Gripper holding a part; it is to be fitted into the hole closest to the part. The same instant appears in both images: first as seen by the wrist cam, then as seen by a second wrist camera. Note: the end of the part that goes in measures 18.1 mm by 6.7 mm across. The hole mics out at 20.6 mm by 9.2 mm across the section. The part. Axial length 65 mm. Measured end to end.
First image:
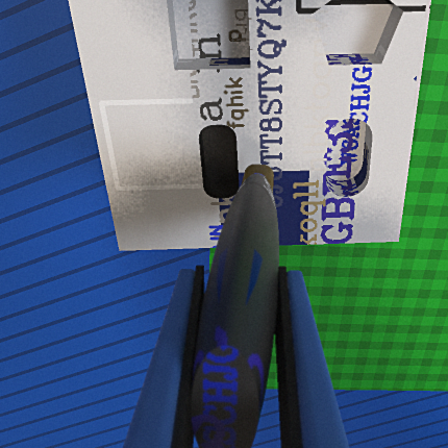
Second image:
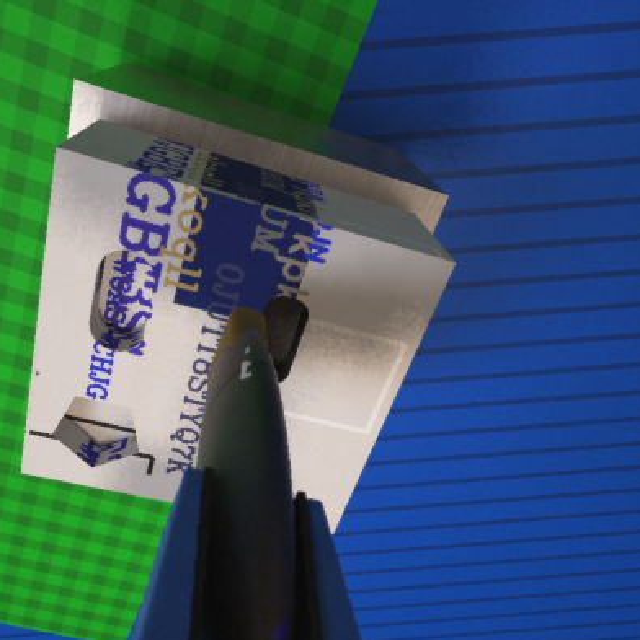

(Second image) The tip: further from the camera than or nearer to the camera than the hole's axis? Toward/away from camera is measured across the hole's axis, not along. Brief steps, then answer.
The second image: tip at [235, 346], hole at [277, 342]
The first image: tip at [258, 199], hole at [219, 163]
Let g be the gap along the axis, d the offset away from the second image's camera, and s the offset to the right in the second image
s ≈ -8.2 mm
In the second image it looks 0.2 mm out along the axis: 0.44 g + 0.9 d + 0.06 s = 0.2
In the first image it looks 7.4 mm out along the axis: 0.46 g - 0.8 d + 0.38 s = 7.4
Solving: g = 13.1 mm, d = -5.6 mm
Answer: Nearer

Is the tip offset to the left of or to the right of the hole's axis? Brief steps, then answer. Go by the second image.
Tip at [235, 346], hole at [277, 342]
Gap along the axis ≈ 13.1 mm
Pushed straight in, it lands at [237, 317]
Its miss has a component of 39.6 px to the left
Scale that way ≈ 4.84 px/mm
Offset = 39.6 / 4.84 = 8.2 mm
Answer: Left

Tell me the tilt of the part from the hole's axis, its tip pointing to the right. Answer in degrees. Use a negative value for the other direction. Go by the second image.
-2

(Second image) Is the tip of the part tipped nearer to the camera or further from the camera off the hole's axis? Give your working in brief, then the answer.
Tip at [235, 346]
50 mm back along its center line: [240, 576]
If it were straight, that would be at [225, 534]
The difference has a component of 46.0 px further from the camera
At about 5.96 px/mm, that's 46.0 / 5.96 = 7.7 mm
Its tail end leans asin(7.7 / 50) = 9° that way, so its tip points nearer to the camera
Answer: Nearer

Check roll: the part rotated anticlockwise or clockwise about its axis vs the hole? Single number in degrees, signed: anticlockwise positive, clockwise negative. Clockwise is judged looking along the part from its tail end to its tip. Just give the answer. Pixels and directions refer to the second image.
-4

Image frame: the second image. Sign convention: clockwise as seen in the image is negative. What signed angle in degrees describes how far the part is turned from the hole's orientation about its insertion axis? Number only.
-4

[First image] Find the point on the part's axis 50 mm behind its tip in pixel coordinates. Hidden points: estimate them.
[236, 335]

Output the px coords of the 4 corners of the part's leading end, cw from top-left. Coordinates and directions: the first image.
[245, 164], [273, 165], [270, 233], [243, 231]

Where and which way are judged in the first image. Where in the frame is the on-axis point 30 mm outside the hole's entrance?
[212, 231]

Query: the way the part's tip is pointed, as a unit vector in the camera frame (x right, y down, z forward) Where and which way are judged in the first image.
[0.03, -0.39, 0.92]

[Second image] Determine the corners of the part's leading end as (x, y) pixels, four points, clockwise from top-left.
[233, 303], [267, 313], [237, 384], [206, 376]

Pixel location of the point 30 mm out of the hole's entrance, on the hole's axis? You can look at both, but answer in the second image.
[283, 420]

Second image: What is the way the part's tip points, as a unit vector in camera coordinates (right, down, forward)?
[-0.07, -0.64, 0.76]

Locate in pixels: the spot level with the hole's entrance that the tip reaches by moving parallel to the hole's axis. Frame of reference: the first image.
[257, 172]
